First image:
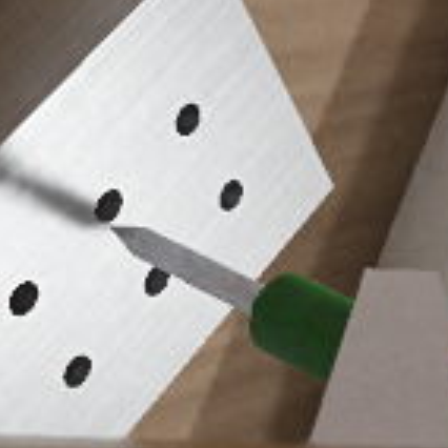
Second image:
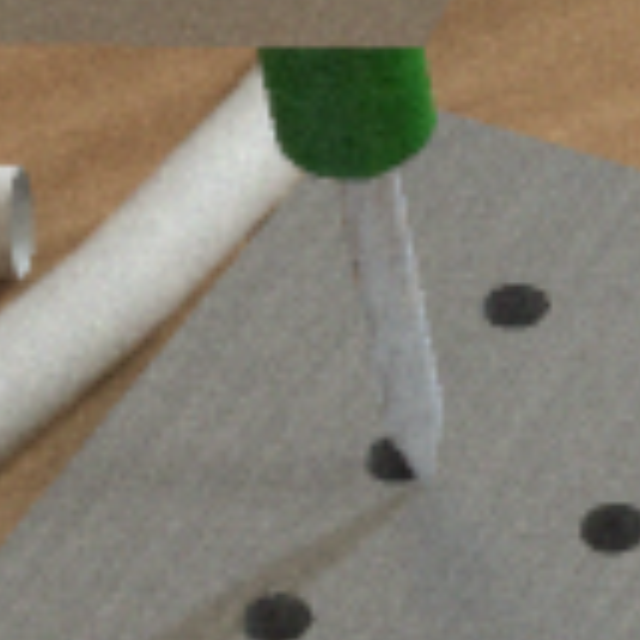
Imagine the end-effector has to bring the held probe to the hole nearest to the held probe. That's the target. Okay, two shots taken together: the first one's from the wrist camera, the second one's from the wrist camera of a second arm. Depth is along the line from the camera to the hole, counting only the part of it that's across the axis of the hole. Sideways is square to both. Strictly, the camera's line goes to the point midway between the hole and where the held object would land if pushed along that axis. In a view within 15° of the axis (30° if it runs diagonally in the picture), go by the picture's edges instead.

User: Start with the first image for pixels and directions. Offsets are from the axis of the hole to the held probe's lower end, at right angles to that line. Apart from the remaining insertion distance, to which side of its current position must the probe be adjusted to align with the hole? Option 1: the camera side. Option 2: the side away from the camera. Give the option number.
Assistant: 1
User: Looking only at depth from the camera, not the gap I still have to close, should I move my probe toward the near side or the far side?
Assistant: Toward the near side.
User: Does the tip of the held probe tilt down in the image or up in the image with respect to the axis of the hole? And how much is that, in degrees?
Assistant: Up, 0.7°
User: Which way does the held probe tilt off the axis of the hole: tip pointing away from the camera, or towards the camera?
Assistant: Away
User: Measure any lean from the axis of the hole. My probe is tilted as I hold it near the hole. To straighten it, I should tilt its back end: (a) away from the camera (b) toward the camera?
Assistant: a
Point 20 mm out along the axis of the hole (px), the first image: x=251, y=272
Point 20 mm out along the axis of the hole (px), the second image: x=355, y=164
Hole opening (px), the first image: x=109, y=206
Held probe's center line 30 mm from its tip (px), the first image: x=325, y=334
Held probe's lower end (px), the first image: x=111, y=227
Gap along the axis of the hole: 0.2 mm
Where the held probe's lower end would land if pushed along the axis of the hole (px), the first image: x=110, y=226
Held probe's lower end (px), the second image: x=425, y=480
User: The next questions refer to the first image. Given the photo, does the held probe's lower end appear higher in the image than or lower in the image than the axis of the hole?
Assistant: Lower
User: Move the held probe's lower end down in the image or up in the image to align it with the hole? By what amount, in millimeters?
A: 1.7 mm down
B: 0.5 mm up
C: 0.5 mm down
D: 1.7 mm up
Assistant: D
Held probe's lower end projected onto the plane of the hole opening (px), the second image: x=425, y=483
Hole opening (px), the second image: x=399, y=458
